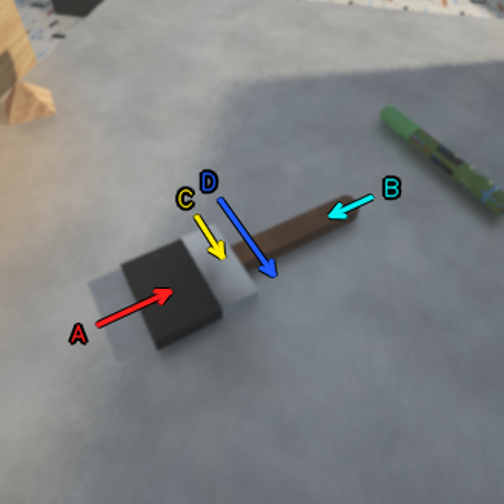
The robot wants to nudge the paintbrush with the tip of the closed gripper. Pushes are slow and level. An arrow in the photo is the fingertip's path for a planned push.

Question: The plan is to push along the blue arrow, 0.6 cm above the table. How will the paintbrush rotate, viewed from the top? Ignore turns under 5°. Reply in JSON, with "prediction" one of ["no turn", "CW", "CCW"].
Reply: {"prediction": "CW"}
